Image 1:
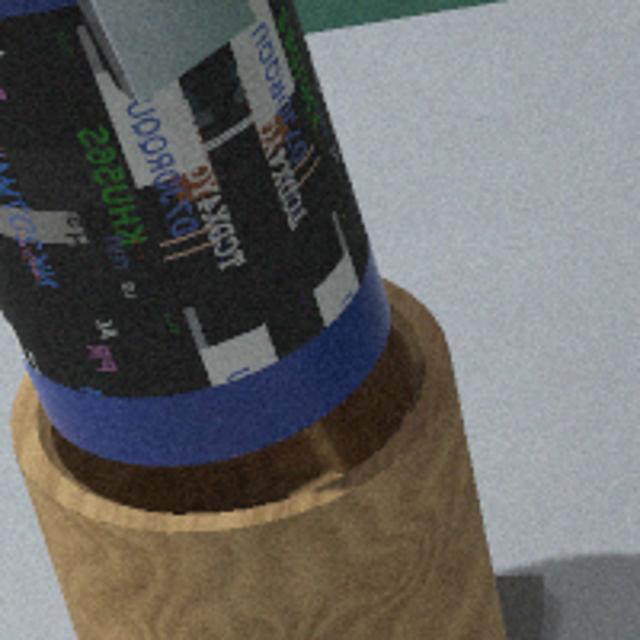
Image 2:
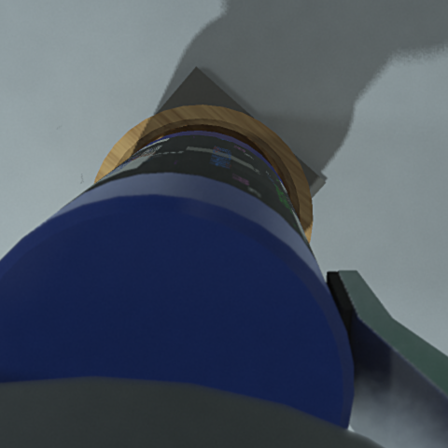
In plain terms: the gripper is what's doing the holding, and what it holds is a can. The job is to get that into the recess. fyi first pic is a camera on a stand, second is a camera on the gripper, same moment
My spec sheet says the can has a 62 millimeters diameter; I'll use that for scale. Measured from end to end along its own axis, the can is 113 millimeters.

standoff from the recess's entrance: 0.71 cm
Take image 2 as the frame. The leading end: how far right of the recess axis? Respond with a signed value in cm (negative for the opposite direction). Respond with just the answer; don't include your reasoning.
-0.07
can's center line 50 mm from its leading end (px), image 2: (186, 269)
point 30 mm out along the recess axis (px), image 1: (196, 250)
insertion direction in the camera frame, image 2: [0.00, -0.15, 0.99]
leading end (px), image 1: (219, 356)
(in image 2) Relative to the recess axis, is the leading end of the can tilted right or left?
right
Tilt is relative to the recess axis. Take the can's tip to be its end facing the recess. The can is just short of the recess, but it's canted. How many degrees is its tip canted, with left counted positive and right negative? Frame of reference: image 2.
-2°
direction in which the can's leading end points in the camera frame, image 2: [0.04, -0.22, 0.98]
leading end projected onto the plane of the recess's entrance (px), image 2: (198, 220)
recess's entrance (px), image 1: (232, 387)
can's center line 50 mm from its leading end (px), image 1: (131, 121)
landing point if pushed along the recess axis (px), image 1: (227, 387)
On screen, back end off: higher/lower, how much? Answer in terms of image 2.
Lower, 4°
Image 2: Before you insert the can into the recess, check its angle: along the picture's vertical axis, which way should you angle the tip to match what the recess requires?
Down
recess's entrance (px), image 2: (201, 218)
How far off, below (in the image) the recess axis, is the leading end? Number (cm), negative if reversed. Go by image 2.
0.06
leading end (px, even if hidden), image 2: (198, 223)
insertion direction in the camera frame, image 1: [0.02, 0.72, 0.69]
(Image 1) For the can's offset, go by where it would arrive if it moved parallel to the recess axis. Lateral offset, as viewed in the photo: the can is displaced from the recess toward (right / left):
Left
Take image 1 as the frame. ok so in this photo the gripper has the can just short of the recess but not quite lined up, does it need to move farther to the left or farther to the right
farther to the right
